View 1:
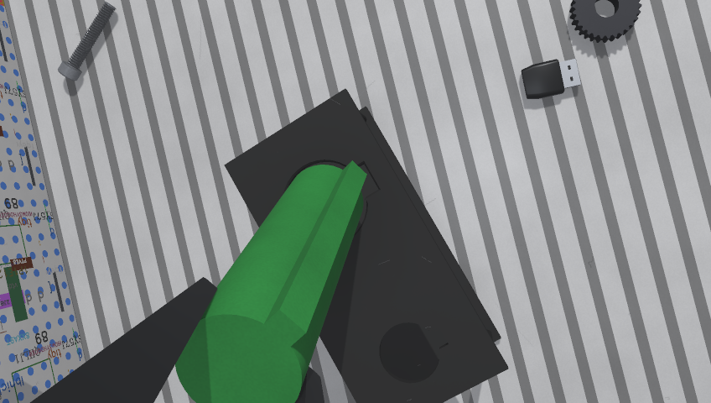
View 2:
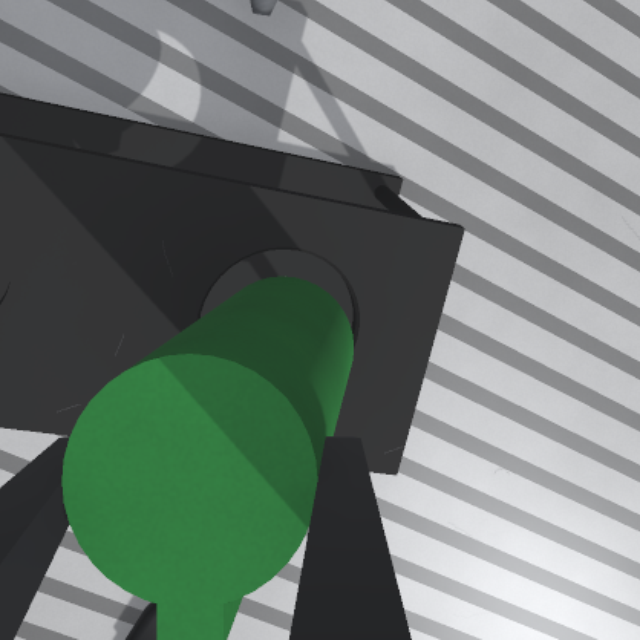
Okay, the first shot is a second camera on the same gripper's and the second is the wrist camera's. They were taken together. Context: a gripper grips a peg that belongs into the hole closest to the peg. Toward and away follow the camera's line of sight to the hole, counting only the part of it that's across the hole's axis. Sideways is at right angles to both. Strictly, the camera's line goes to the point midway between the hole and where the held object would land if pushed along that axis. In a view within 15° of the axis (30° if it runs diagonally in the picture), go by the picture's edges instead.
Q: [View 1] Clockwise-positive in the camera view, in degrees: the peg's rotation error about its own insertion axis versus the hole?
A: -13°
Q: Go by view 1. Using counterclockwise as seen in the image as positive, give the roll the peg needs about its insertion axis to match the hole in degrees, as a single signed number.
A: -13
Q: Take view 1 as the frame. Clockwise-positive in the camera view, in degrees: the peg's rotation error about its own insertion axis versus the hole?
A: -13°
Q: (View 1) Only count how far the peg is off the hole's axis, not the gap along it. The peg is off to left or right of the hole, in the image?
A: Right
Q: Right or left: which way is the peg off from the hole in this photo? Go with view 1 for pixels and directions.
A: It's off to the right.
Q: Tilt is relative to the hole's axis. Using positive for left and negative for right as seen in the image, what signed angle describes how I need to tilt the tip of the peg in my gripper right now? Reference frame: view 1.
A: -2°
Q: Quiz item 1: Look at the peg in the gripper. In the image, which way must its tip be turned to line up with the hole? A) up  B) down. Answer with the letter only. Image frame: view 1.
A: B
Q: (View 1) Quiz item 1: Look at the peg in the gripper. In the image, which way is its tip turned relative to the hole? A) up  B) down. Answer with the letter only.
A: A
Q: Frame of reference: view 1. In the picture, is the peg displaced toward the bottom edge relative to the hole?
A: No
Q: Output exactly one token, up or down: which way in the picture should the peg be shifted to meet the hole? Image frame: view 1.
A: down
